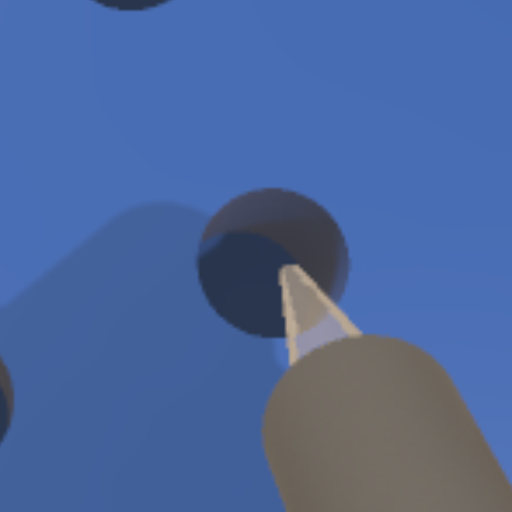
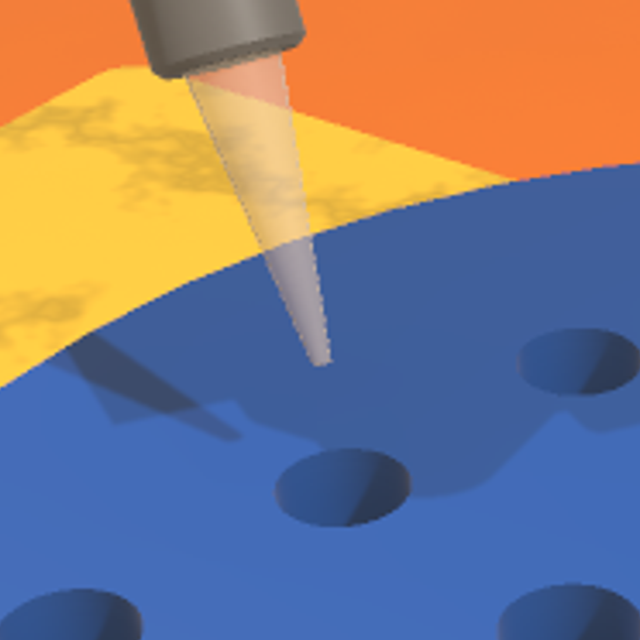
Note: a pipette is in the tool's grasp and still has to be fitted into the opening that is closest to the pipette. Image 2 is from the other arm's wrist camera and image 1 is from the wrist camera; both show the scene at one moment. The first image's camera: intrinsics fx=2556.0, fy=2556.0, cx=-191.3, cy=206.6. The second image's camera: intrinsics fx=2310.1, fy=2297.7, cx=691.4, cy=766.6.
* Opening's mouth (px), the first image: [273, 263]
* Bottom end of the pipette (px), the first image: [291, 274]
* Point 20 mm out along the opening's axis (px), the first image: [297, 237]
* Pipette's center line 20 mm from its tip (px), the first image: [330, 358]
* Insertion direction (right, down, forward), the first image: [0.06, 0.14, 0.99]
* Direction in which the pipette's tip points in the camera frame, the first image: [0.00, -0.35, 0.94]
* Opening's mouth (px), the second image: [343, 487]
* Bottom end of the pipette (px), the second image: [322, 363]
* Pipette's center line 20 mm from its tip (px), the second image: [268, 183]
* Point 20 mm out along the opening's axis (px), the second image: [324, 334]
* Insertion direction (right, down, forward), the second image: [0.00, 0.74, 0.67]
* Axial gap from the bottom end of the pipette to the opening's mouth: 14.7 mm
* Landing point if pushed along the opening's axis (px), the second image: [335, 473]
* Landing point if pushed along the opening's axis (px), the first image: [273, 291]

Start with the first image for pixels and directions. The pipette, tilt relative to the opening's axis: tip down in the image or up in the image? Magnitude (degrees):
29° up

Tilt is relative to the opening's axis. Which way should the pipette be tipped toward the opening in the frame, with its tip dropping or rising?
dropping

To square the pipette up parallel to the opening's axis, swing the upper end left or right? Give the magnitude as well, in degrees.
3° left

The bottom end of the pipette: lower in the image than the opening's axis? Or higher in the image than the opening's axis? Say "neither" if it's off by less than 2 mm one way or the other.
Lower

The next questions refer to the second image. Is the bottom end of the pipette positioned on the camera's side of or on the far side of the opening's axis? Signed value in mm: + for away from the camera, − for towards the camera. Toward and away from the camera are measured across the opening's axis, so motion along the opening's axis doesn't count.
2.8

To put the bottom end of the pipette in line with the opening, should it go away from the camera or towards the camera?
Towards

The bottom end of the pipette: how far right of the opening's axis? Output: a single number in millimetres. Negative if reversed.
-0.7
